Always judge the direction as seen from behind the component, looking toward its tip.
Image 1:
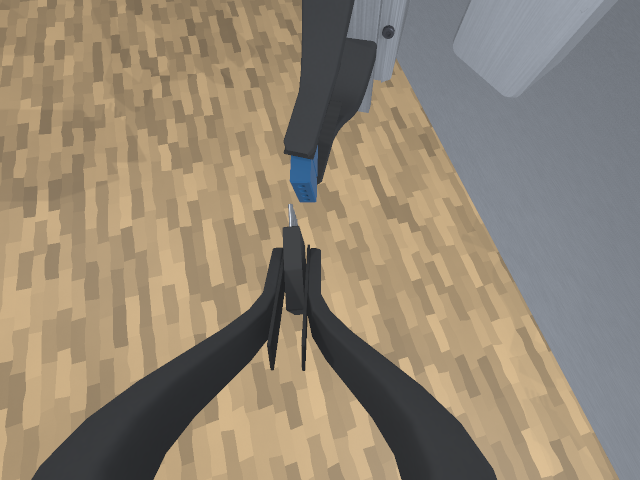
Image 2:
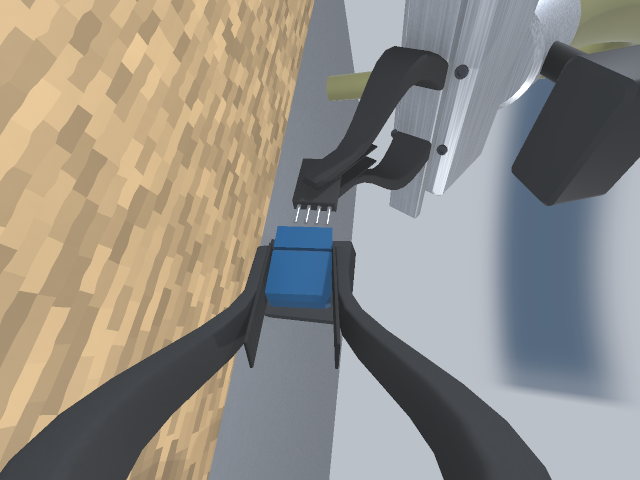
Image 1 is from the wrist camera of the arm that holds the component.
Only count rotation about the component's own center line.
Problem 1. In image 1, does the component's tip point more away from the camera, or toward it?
Away
